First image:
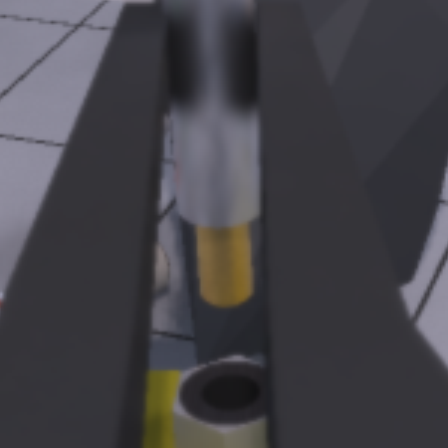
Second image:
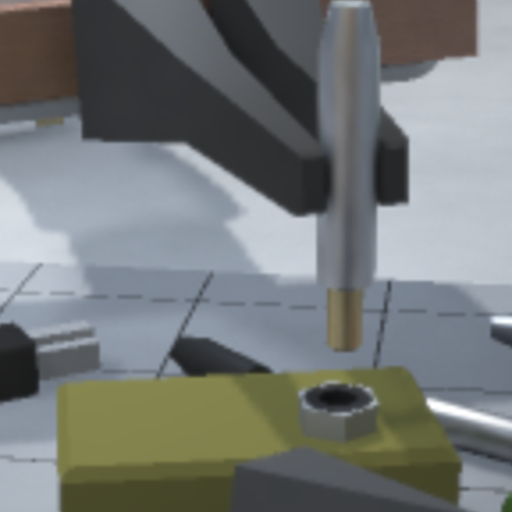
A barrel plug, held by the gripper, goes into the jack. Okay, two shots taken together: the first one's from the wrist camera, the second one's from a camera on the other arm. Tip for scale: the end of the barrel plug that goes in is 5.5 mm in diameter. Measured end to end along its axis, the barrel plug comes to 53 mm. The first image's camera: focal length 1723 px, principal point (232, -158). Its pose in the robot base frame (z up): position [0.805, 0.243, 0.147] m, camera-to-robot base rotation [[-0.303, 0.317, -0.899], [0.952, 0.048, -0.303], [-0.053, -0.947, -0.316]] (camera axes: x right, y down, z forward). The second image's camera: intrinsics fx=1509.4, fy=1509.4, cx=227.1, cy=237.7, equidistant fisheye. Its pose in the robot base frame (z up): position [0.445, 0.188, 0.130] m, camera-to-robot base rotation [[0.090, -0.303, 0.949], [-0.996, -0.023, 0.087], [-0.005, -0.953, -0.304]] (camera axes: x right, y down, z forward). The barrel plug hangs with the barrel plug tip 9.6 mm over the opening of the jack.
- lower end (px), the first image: (227, 297)
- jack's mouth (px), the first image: (230, 392)
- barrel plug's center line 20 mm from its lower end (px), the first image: (216, 125)
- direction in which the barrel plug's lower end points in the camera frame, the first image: [0.05, 0.95, 0.32]
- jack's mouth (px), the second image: (337, 398)
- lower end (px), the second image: (344, 348)
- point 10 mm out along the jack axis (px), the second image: (339, 338)
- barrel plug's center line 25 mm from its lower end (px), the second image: (347, 189)
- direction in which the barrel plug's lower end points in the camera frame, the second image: [0.00, 0.95, 0.30]
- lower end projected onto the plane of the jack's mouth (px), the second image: (342, 405)
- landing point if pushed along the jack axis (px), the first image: (231, 375)
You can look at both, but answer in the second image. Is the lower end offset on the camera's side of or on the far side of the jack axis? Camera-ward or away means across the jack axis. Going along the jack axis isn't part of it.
camera's side
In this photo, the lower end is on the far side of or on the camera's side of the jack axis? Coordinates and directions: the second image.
camera's side
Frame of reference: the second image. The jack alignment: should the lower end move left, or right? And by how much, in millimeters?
1 mm left
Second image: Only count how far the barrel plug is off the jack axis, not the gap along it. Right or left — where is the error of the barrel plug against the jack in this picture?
Right
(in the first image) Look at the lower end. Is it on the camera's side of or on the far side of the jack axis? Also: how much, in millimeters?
3 mm to the far side
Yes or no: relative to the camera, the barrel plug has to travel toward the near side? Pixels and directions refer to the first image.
Yes
